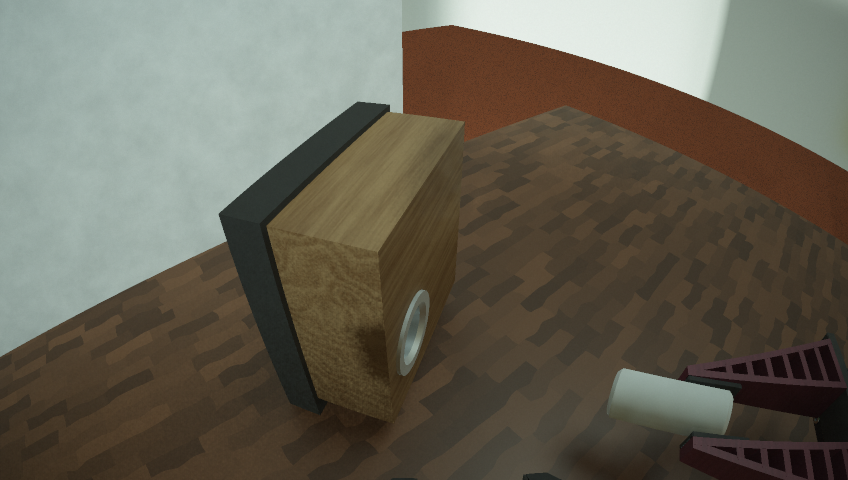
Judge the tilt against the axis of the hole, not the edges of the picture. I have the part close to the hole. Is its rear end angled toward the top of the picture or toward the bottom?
Bottom
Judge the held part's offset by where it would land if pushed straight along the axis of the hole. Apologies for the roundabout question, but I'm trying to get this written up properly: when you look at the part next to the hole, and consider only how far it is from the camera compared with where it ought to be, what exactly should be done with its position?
Move it closer to the camera
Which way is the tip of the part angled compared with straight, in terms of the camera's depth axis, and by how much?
Away from the camera, 20°
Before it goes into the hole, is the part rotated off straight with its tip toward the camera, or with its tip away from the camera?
It's rotated with its tip away from the camera.
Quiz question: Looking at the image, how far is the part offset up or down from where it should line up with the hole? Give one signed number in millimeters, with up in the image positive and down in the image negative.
-5.0 mm
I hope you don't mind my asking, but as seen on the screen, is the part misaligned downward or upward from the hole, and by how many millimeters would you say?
Downward, 5.0 mm
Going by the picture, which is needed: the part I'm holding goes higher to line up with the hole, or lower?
higher
